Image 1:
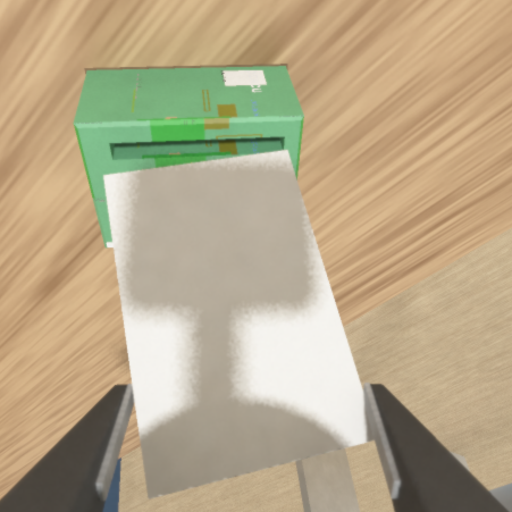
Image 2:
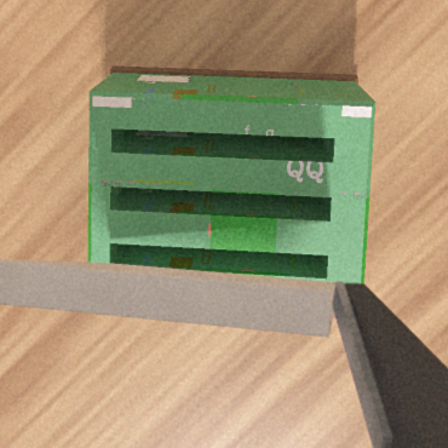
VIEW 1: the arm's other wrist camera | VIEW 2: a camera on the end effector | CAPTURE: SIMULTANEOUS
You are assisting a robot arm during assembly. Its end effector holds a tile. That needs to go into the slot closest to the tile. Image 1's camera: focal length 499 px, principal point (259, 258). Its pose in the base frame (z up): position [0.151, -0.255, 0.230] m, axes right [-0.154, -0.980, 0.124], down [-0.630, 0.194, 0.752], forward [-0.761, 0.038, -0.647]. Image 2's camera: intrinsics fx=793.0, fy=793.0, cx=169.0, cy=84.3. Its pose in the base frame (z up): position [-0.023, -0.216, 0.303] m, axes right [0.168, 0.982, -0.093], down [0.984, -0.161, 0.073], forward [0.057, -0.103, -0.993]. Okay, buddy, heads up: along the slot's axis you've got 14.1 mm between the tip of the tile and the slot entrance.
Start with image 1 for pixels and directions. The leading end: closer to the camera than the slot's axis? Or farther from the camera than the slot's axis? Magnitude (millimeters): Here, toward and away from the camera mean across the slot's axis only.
1.4 mm closer

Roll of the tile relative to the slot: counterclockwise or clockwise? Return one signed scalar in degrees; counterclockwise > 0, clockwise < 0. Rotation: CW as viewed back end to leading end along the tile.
0

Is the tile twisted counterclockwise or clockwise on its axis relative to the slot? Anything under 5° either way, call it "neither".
neither

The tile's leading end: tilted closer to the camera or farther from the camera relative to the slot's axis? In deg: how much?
21° closer

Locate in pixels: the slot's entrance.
(199, 148)

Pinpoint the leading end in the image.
(198, 167)

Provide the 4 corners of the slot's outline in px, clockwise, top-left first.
(109, 143), (284, 136), (283, 152), (112, 159)

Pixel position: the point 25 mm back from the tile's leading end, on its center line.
(213, 231)

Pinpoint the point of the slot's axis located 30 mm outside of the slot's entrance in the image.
(203, 199)

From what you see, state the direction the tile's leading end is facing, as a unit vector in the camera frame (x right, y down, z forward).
[-0.23, -0.90, 0.38]

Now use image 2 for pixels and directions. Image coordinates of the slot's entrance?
(217, 260)

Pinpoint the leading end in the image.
(217, 284)

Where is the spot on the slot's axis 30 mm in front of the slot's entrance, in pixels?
(213, 304)

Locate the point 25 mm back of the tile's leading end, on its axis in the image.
(202, 286)

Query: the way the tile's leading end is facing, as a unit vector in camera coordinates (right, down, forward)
[0.21, 0.23, 0.95]

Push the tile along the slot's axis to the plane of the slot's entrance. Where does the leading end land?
(219, 265)

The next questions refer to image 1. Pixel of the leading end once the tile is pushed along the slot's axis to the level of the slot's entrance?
(197, 144)

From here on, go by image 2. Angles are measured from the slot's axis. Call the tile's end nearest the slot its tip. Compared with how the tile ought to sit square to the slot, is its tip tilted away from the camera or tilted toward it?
Away from the camera
